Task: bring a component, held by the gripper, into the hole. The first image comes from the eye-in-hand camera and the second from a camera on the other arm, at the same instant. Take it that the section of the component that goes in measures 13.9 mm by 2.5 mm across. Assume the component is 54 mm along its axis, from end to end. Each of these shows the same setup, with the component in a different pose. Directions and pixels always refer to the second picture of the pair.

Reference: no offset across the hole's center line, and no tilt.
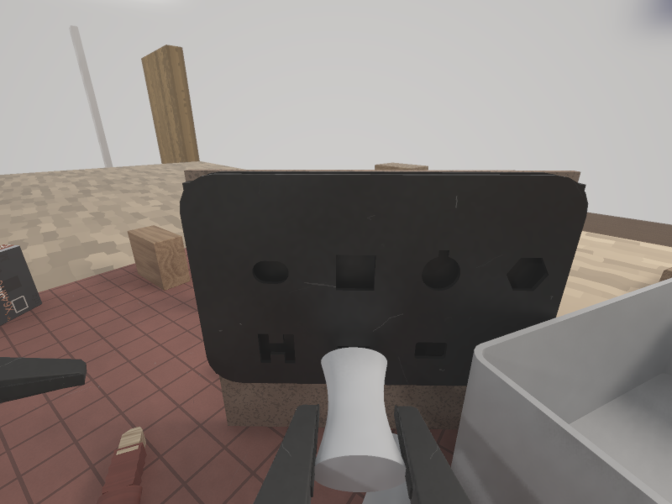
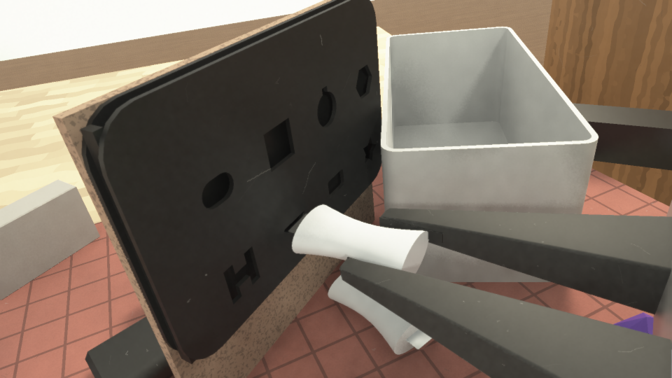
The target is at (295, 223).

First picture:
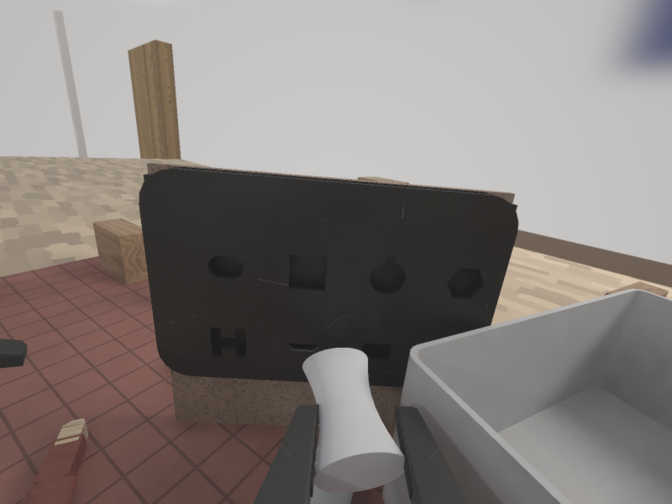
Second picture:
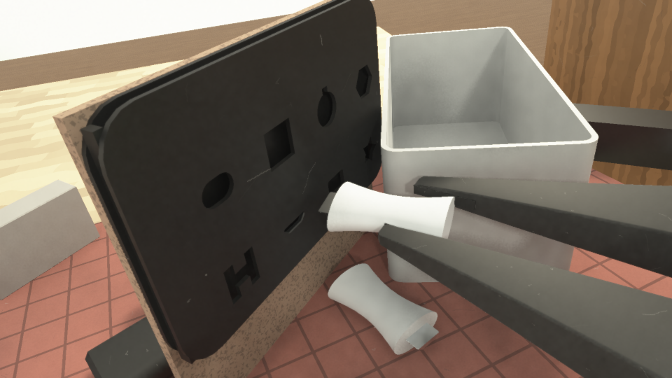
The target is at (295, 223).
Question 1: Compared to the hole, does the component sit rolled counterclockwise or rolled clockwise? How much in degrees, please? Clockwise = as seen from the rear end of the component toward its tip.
Counterclockwise, 5°

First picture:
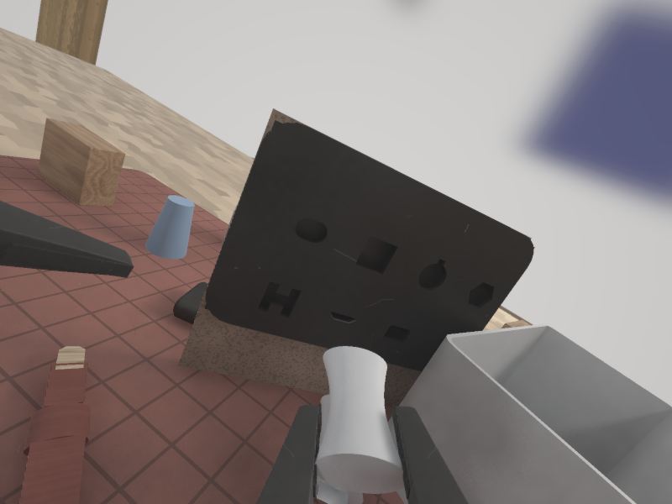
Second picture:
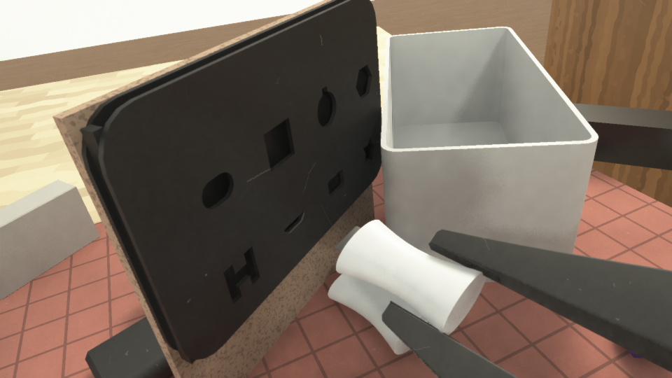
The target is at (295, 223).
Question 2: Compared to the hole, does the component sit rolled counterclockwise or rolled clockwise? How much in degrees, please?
Counterclockwise, 10°

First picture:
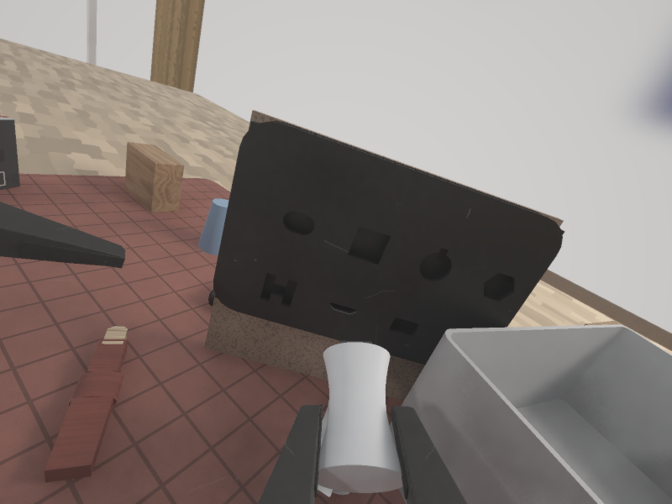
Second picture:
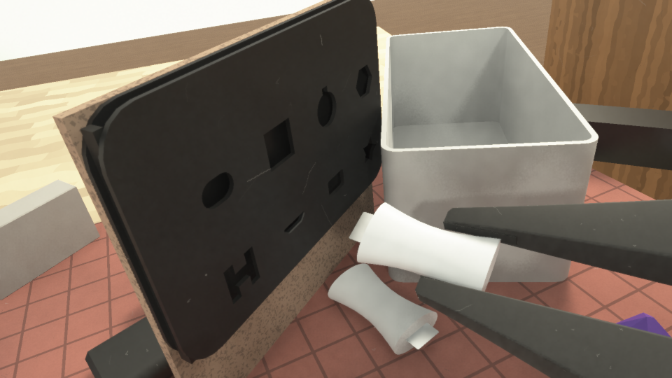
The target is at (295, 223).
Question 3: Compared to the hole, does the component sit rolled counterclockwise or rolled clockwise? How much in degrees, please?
Counterclockwise, 18°

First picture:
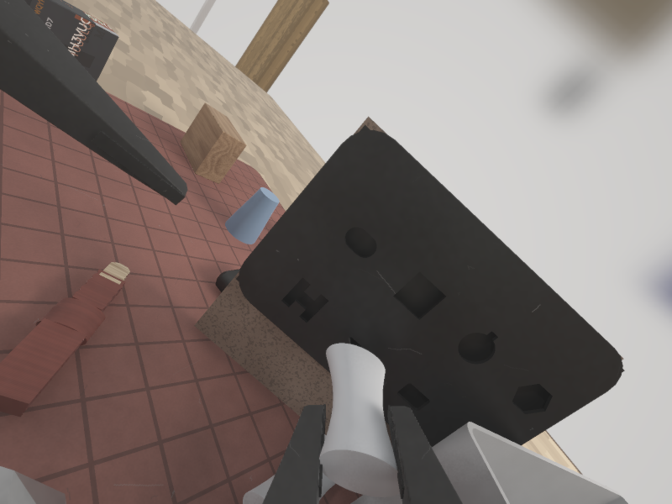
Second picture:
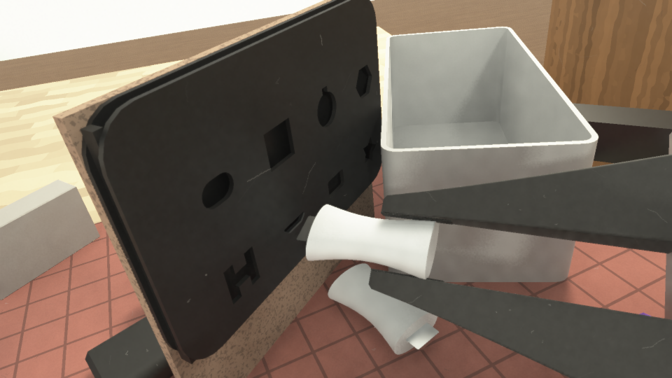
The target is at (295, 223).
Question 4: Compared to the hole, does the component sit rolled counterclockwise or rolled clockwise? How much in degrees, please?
Counterclockwise, 9°
